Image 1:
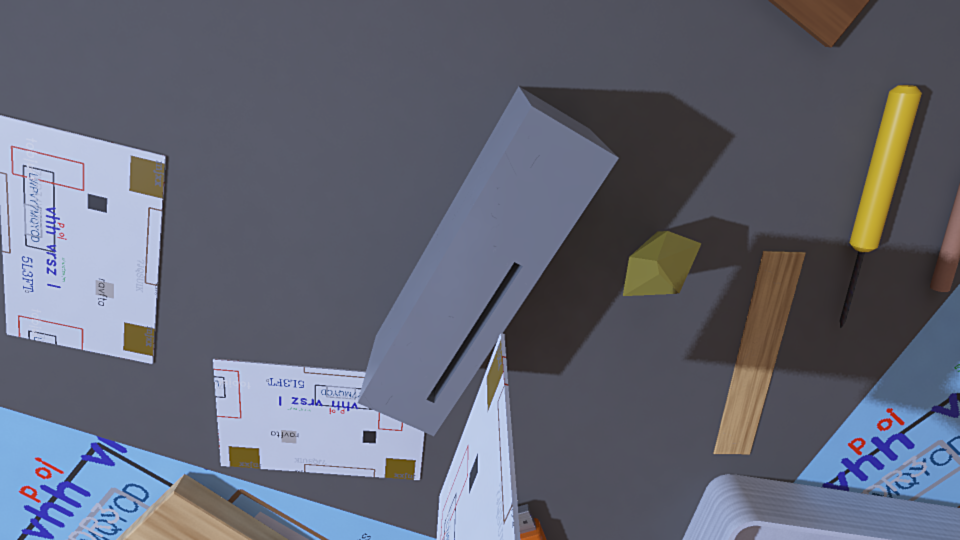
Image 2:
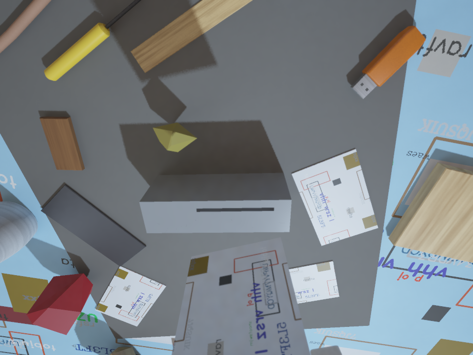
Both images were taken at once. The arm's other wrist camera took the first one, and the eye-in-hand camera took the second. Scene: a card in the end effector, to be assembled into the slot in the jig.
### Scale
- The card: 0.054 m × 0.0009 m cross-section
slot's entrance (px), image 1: (472,336)
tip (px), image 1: (469,420)
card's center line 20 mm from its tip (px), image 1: (468,480)
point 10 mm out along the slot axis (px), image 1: (472,353)
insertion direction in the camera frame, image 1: [-0.02, -0.40, 0.92]
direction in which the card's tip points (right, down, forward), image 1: [-0.01, -0.44, 0.90]
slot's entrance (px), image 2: (234,209)
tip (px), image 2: (235,247)
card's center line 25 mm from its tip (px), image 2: (235,281)
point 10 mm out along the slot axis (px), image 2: (234,217)
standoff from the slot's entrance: 39.1 mm
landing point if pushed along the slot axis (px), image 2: (237,209)
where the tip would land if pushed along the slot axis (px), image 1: (469,340)
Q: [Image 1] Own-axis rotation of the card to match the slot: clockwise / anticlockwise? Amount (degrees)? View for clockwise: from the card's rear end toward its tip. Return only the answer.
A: 13° clockwise
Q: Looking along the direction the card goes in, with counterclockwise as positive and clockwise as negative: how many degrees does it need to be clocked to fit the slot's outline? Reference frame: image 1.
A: -13°
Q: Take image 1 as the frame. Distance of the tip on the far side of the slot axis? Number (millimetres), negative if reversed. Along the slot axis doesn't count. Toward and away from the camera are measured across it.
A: 1.6
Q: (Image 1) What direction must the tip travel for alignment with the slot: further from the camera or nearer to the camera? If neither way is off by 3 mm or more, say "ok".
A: ok
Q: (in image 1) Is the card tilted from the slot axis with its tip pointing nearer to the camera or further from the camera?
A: nearer
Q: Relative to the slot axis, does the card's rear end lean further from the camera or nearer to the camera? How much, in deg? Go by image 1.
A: 3° further
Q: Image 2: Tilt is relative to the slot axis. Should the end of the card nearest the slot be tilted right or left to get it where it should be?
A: right
